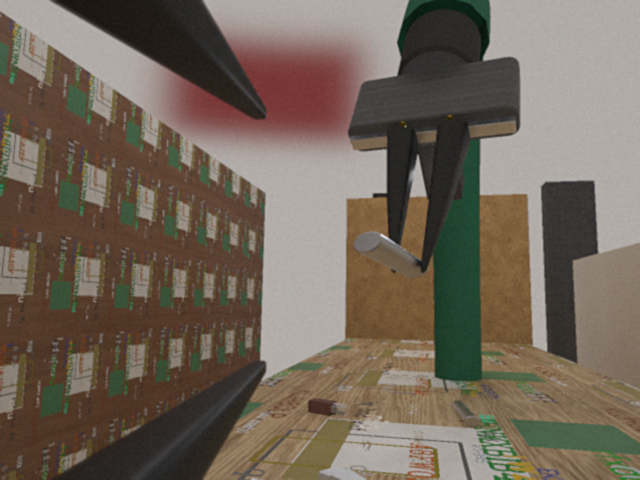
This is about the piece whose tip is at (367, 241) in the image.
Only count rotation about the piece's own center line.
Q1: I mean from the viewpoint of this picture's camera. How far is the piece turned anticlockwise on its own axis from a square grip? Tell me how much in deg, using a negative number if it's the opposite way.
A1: 15
